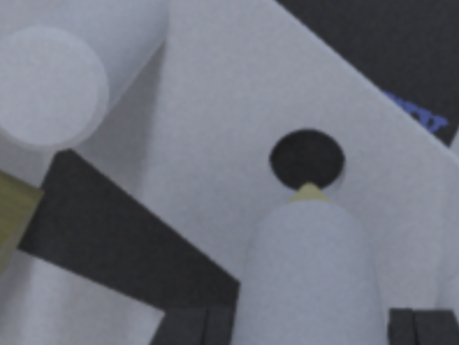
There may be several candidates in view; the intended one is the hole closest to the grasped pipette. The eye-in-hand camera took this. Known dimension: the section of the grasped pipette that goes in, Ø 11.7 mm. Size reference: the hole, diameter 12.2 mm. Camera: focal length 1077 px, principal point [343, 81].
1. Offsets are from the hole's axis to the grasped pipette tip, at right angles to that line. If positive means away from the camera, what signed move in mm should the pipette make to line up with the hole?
+5.6 mm
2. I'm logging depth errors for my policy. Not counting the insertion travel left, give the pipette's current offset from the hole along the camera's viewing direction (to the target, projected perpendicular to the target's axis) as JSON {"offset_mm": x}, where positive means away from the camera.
{"offset_mm": -5.6}
